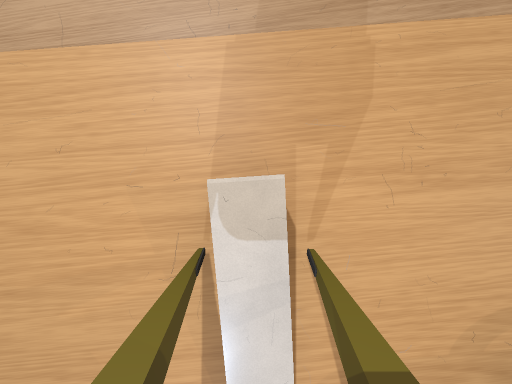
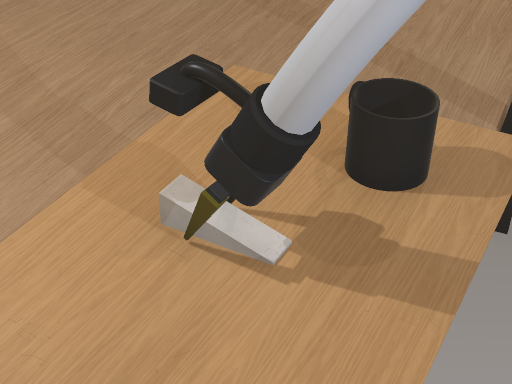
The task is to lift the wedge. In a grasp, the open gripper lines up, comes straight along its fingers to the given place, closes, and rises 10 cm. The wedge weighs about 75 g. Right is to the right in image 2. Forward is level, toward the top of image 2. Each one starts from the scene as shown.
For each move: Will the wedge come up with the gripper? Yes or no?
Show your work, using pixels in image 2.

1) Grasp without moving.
Open fingertips: (187, 237) and (225, 205)
Their height above the table: 4 mm
Way in: clear.
The fingers overlap it by 22 mm from their tips.
Width at the pads: 36 mm
Once gripped, the pads press on it head-on.
Weight: about 75 g
Center of mass: (209, 217)
The pads can hold that.
Answer: Yes

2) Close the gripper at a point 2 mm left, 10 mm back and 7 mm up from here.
Open fingertips: (183, 238) and (222, 205)
Their height above the table: 11 mm
Way in: clear.
The fingers overlap it by 14 mm from their tips.
Width at the pads: 36 mm
Once gripped, the pads press on it head-on.
Weight: about 75 g
Center of mass: (209, 217)
The pads can hold that.
Answer: Yes

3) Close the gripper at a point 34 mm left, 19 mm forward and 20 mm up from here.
Open fingertips: (150, 207) and (191, 177)
Their height above the table: 24 mm
Way in: clear.
The fingers overlap it by 12 mm from their tips.
Width at the pads: 36 mm
Once gripped, the pads press on it head-on.
Weight: about 75 g
Center of mass: (209, 217)
The pads can hold that.
Answer: Yes

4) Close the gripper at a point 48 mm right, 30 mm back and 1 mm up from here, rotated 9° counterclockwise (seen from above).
Open fingertips: (244, 260) and (272, 222)
Their height above the table: 6 mm
Way in: clear.
The fingers overlap it by 5 mm from their tips.
Width at the pads: 36 mm
Once gripped, the pads press on it about 5° from head-on.
Weight: about 75 g
Center of mass: (209, 217)
The pads can hold that.
Answer: Yes

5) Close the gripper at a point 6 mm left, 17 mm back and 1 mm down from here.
Open fingertips: (179, 250) and (218, 217)
Their height above the table: 3 mm
Way in: a finger hits the wedge at (229, 206).
Answer: No

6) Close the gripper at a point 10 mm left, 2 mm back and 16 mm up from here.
Open fingertips: (175, 224) and (215, 193)
Their height above the table: 20 mm
Way in: clear.
The fingers overlap it by 8 mm from their tips.
Width at the pads: 36 mm
Once gripped, the pads press on it about 5° from head-on.
Weight: about 75 g
Center of mass: (209, 217)
The pads can hold that.
Answer: Yes
